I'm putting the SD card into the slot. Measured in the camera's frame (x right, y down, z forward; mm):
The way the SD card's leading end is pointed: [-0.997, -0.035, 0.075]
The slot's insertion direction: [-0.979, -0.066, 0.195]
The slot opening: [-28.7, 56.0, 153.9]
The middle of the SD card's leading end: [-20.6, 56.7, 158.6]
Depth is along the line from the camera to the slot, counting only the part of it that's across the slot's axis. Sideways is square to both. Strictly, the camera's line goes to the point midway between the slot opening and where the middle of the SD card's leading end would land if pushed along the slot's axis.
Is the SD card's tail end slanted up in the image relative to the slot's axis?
yes
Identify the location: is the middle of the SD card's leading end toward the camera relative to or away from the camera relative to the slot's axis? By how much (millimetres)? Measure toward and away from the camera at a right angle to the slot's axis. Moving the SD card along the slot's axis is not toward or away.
away, 5.8 mm
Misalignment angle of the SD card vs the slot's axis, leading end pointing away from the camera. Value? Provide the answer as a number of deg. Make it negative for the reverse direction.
-6
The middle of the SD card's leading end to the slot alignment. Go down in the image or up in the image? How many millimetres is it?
down, 2.1 mm
